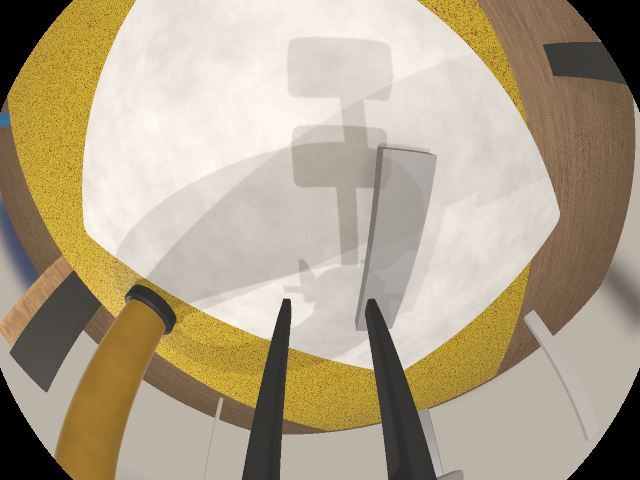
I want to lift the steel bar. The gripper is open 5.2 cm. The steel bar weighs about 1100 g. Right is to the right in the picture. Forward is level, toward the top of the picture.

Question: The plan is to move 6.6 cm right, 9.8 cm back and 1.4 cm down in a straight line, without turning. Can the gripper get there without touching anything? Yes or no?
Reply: Yes
